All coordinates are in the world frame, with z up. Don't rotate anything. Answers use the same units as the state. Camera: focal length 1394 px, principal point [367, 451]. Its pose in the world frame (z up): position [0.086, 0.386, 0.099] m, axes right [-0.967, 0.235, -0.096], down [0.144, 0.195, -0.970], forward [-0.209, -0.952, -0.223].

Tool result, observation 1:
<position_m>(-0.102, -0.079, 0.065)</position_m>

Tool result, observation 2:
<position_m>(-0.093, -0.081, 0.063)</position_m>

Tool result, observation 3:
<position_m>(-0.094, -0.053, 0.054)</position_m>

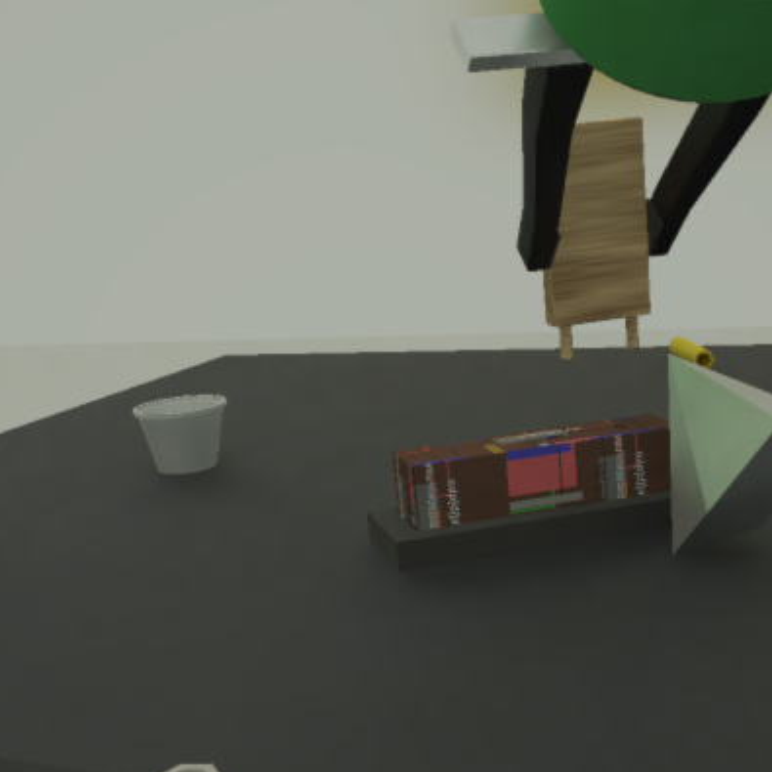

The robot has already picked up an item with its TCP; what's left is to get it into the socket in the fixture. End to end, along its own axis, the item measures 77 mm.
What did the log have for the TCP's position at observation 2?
(-0.093, -0.081, 0.063)
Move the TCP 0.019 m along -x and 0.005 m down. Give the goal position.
(-0.113, -0.053, 0.049)
